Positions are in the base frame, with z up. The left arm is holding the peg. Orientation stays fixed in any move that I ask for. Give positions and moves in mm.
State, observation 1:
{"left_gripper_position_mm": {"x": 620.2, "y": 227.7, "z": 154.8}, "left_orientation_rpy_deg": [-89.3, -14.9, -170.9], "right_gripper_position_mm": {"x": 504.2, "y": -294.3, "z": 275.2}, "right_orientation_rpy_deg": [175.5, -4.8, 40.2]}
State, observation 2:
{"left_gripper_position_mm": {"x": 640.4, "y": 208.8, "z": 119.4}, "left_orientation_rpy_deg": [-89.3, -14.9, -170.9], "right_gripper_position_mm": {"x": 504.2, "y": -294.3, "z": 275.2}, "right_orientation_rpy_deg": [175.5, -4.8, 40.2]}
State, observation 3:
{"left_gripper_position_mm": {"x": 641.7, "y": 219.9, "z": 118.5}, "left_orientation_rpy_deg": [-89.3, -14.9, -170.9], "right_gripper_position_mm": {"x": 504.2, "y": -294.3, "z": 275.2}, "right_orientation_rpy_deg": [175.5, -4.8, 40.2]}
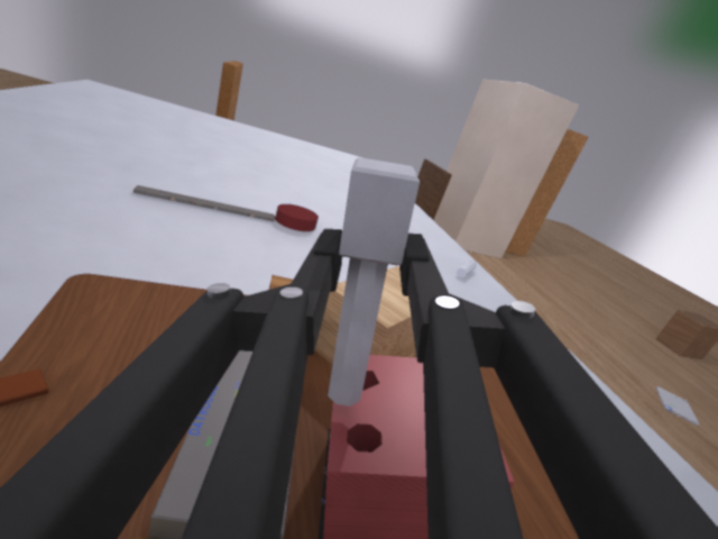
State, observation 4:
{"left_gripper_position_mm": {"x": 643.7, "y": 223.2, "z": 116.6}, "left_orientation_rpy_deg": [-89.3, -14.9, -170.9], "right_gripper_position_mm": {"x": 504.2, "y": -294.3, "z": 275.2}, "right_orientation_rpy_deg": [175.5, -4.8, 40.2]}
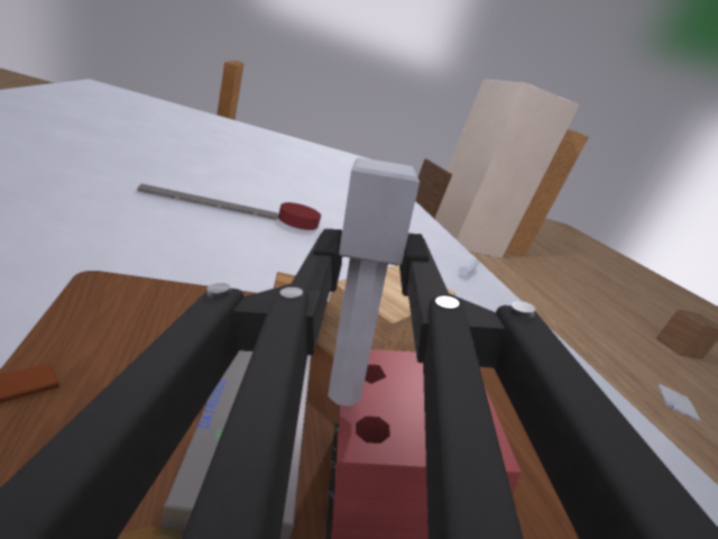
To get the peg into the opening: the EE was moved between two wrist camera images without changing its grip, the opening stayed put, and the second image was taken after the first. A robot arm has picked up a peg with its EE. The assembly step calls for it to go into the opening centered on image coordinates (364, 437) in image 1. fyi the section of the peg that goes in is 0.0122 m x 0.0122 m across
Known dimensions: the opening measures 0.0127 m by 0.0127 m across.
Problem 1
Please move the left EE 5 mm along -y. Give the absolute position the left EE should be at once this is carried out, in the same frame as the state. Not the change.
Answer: {"x": 643.7, "y": 218.2, "z": 116.6}
